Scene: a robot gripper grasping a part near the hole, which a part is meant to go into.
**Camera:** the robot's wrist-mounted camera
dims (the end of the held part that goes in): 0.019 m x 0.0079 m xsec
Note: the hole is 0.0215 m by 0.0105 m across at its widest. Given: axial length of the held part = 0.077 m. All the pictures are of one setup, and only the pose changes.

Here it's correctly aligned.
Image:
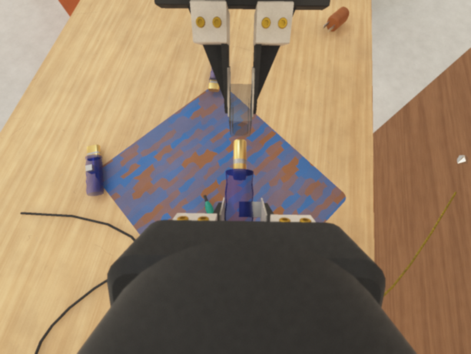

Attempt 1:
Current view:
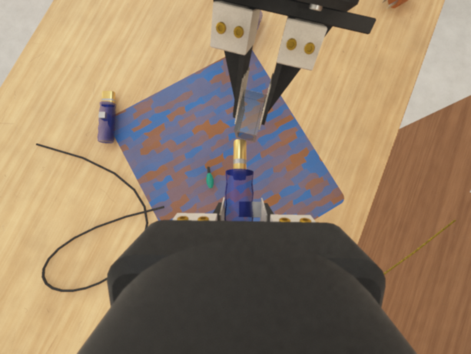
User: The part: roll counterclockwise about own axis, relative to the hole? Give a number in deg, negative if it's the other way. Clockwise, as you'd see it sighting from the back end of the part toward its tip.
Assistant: 0

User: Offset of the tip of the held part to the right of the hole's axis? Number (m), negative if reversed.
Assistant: -0.002

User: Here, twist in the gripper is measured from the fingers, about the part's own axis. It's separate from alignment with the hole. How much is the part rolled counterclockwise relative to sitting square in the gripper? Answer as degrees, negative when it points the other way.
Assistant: 0

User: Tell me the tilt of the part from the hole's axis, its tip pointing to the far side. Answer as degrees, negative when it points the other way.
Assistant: 12

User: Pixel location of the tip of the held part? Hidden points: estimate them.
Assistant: (240, 144)

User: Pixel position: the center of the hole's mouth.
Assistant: (245, 136)

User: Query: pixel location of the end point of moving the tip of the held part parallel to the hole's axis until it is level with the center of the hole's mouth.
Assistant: (242, 135)

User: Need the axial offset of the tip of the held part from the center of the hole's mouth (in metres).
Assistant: 0.006 m

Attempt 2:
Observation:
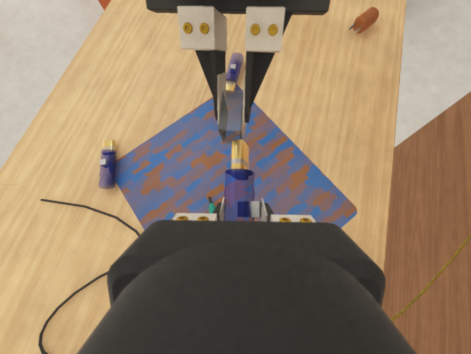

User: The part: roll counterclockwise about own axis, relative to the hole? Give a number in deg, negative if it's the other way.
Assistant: 11

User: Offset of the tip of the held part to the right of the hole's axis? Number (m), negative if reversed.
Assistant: 0.006

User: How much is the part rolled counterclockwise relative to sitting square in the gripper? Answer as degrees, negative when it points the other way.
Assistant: 16

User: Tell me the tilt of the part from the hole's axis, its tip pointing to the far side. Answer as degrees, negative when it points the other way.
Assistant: 1

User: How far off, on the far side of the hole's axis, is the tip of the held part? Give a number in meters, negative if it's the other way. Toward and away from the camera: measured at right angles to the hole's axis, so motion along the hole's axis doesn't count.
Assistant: 0.003

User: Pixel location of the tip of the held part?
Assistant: (240, 144)

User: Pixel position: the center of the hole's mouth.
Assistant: (231, 137)

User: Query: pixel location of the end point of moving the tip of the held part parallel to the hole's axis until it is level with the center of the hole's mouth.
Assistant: (240, 140)

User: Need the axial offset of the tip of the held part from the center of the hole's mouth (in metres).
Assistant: 0.002 m

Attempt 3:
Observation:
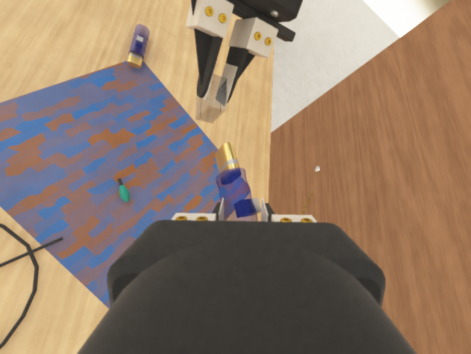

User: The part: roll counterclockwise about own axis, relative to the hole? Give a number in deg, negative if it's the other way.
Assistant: 0

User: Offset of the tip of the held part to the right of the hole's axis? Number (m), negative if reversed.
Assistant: 0.010

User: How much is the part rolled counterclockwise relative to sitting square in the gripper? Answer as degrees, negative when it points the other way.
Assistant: -29

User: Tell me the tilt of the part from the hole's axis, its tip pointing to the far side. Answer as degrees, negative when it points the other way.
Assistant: 10

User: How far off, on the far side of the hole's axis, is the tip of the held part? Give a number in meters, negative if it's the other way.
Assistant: -0.009

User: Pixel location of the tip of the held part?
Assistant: (223, 149)

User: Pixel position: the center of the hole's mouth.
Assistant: (210, 115)

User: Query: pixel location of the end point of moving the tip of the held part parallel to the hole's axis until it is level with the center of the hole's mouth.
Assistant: (224, 109)

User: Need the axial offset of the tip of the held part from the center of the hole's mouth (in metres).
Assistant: 0.028 m

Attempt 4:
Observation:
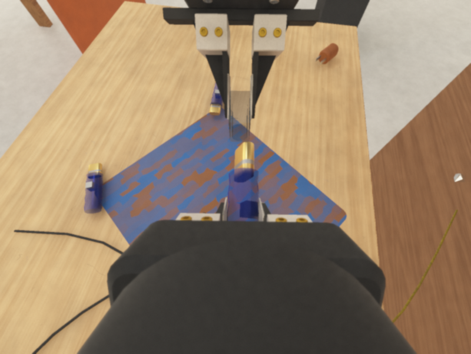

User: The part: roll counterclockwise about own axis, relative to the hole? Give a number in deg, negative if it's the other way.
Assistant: -25

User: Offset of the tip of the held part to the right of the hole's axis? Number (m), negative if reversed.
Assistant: 0.003

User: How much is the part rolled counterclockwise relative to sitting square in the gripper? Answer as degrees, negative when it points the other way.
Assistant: -25

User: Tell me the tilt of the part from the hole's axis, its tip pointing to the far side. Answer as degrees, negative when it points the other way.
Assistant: 0

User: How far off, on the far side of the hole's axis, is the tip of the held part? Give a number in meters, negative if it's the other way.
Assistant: 0.002

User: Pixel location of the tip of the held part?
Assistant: (244, 147)

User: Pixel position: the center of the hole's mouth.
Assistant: (239, 132)

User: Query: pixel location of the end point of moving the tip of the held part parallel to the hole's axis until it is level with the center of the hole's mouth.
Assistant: (244, 134)

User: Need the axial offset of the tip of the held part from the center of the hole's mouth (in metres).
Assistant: 0.010 m

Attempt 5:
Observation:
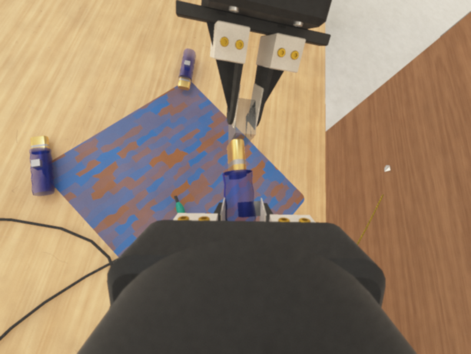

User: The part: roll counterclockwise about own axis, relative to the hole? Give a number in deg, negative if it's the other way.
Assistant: -2

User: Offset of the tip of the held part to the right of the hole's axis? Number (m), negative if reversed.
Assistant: -0.004

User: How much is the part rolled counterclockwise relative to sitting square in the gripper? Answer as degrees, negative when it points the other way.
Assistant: -16

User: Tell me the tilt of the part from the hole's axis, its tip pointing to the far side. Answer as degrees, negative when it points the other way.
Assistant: -3

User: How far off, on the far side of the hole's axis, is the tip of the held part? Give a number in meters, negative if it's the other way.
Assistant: -0.015

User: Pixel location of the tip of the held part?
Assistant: (235, 143)

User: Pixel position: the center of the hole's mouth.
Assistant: (241, 140)

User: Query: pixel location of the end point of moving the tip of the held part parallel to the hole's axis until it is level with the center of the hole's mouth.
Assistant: (235, 131)

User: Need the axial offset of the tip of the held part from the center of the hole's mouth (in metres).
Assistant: 0.008 m

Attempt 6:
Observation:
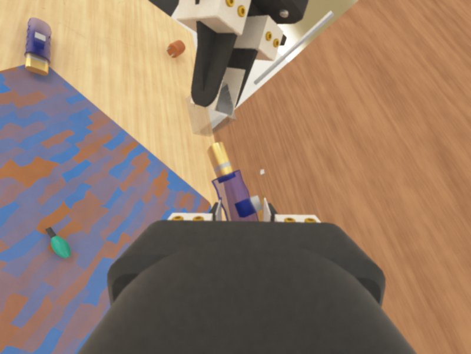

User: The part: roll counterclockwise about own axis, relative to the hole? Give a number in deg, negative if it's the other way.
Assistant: 33

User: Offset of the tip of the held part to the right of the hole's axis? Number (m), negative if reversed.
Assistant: -0.003

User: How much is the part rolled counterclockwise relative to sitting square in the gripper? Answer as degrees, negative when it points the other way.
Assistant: -20

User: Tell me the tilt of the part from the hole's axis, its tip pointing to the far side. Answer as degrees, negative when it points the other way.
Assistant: -9

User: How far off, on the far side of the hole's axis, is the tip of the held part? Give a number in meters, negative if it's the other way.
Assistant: 0.003

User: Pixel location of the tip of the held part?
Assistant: (214, 146)

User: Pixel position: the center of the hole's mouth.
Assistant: (214, 126)

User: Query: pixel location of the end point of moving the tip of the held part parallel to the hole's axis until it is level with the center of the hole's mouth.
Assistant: (210, 129)

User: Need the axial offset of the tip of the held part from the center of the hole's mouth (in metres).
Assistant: 0.011 m

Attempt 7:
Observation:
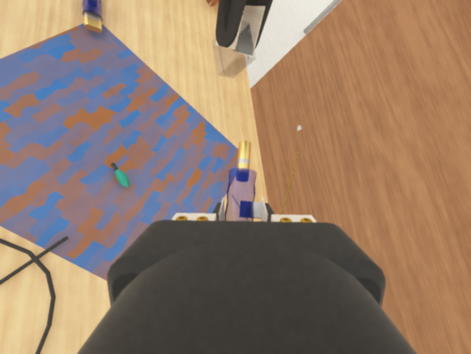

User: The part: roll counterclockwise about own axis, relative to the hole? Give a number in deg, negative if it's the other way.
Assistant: 38

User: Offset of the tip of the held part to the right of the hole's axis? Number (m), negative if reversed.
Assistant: -0.004

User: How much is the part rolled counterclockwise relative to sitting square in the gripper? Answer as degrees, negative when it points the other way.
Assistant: 0

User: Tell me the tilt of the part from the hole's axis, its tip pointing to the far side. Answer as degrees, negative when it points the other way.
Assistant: 14

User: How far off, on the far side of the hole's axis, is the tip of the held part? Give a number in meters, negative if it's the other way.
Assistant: 0.002

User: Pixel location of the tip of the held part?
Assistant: (244, 146)

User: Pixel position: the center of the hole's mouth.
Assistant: (236, 67)

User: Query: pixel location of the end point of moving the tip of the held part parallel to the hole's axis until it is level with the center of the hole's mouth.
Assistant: (230, 69)

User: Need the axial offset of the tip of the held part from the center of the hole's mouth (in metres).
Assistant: 0.053 m
